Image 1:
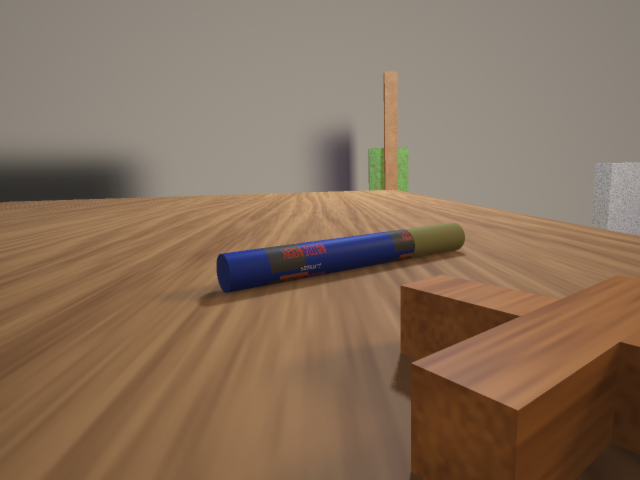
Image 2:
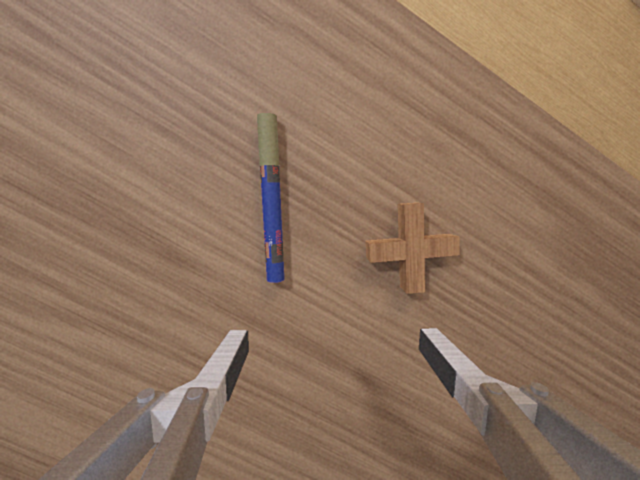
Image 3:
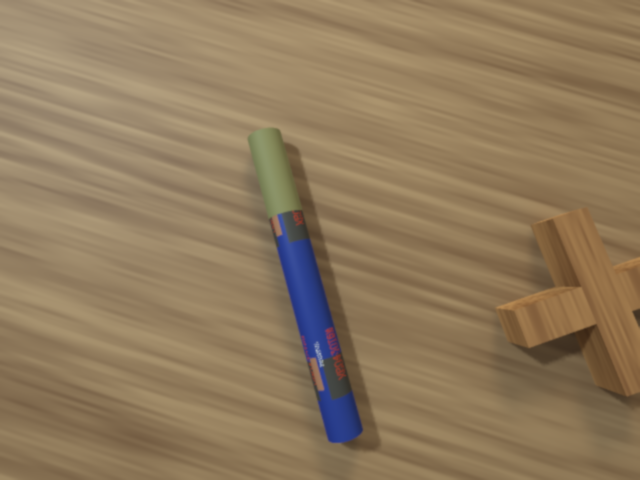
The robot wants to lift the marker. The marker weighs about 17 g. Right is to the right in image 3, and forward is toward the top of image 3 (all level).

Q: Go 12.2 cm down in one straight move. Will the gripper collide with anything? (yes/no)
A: yes
